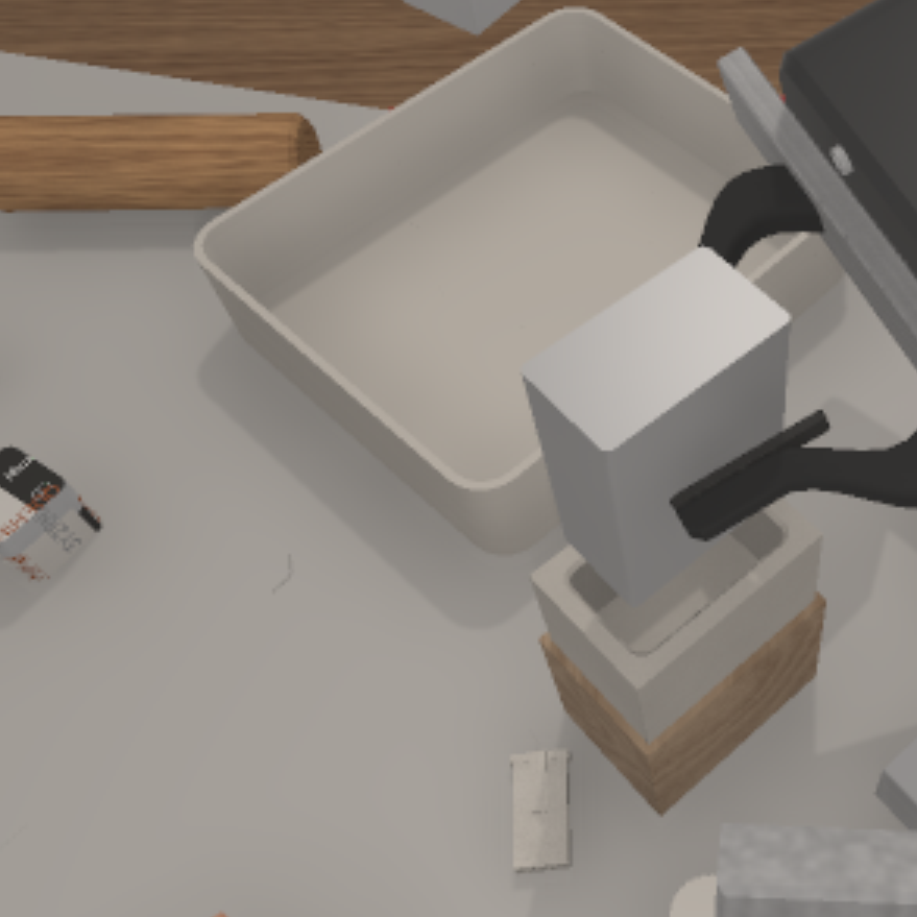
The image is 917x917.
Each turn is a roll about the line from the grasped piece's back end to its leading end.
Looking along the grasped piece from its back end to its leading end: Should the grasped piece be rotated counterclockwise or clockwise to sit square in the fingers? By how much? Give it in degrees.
16 degrees clockwise
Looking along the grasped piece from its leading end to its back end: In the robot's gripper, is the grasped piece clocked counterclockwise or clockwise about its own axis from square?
clockwise
